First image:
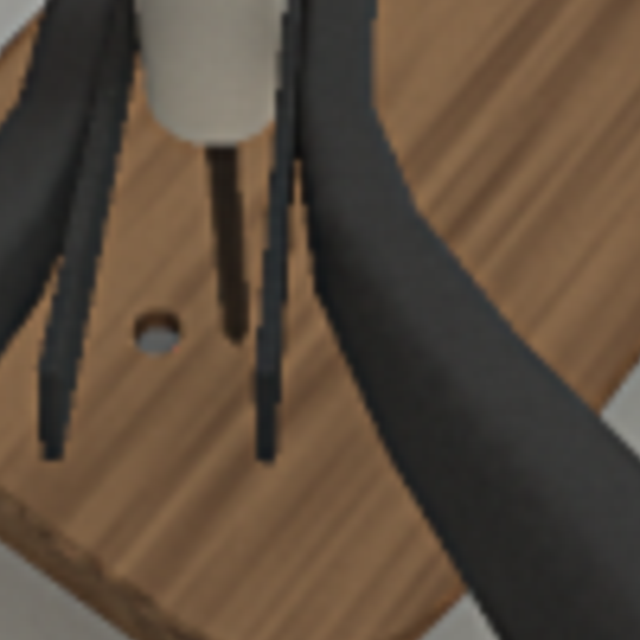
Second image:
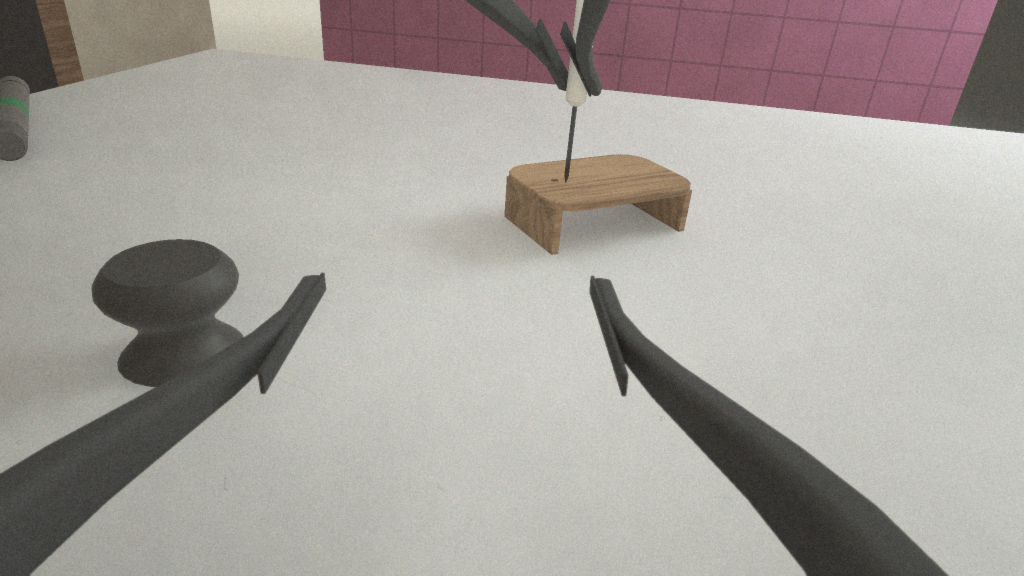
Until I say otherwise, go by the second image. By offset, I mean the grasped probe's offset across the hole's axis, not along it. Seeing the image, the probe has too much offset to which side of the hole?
The right
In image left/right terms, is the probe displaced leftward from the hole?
No
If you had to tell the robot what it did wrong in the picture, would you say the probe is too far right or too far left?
I'd say it's too far right.
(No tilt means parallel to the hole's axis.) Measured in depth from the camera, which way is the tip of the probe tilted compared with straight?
Toward the camera
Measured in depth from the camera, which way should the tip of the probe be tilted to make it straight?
Away from the camera
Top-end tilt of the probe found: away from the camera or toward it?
The top end is tilted 2° away from the camera.
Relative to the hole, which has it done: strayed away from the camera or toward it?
toward
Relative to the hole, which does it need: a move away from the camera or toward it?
away
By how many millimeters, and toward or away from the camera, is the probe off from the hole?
2.7 mm toward the camera.
